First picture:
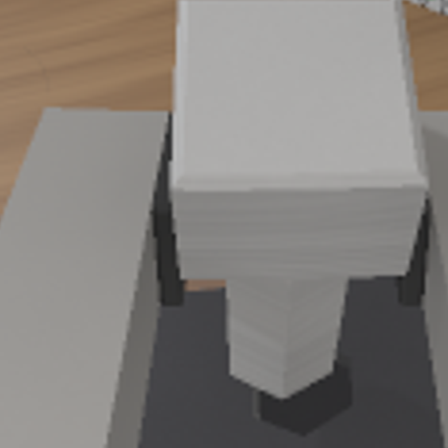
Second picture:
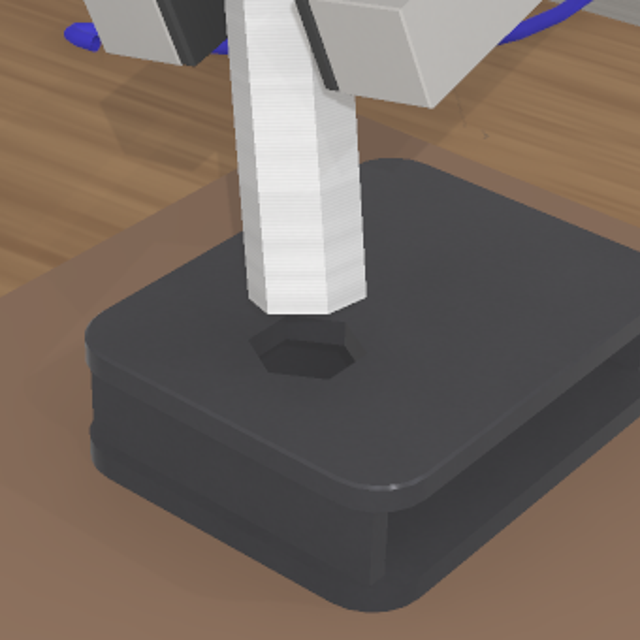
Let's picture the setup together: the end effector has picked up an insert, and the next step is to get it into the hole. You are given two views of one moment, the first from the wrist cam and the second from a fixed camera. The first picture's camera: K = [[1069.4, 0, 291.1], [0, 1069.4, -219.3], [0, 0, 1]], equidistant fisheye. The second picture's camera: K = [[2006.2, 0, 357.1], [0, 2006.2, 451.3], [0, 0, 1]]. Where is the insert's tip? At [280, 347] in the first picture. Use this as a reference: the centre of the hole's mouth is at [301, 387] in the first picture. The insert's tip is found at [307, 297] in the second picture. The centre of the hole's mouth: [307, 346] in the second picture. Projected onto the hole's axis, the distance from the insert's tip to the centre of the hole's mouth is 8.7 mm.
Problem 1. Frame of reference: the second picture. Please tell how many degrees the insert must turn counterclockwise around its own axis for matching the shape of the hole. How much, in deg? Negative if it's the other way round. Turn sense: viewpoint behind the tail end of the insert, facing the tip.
0.1

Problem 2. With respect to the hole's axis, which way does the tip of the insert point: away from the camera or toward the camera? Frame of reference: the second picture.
toward

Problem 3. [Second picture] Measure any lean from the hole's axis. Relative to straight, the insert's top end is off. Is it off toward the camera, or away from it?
away

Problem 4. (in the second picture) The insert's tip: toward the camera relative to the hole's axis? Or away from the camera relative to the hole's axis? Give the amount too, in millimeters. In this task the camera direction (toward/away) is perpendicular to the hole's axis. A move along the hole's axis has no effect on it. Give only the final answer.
toward, 1.9 mm

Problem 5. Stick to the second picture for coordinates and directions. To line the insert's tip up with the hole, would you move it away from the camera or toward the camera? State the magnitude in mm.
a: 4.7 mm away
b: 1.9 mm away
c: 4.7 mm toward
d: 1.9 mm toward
b

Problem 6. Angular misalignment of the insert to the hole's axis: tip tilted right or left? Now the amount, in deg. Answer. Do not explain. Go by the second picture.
right, 5.3°
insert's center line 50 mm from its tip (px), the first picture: [292, 140]
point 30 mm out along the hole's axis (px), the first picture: [250, 268]
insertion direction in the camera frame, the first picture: [0.20, 0.85, 0.48]
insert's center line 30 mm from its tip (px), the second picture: [290, 58]
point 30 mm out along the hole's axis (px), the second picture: [313, 138]
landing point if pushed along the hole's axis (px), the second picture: [305, 355]
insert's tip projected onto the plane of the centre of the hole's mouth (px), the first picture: [293, 378]
